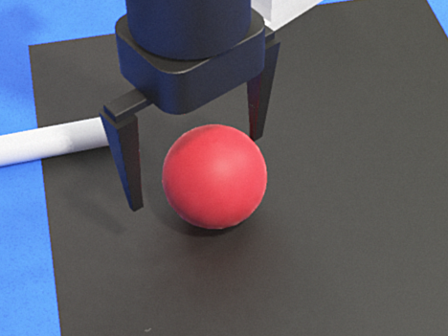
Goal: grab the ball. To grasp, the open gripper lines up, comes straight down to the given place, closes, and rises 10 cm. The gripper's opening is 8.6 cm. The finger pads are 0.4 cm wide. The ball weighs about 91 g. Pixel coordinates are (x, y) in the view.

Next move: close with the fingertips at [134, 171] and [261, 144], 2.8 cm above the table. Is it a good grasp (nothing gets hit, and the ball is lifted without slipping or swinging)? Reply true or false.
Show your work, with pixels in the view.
Way in: clear.
The fingers overlap it by 3.0 cm from their tips.
They meet a corner or a slope.
That's too steep for friction to hold.
Answer: false
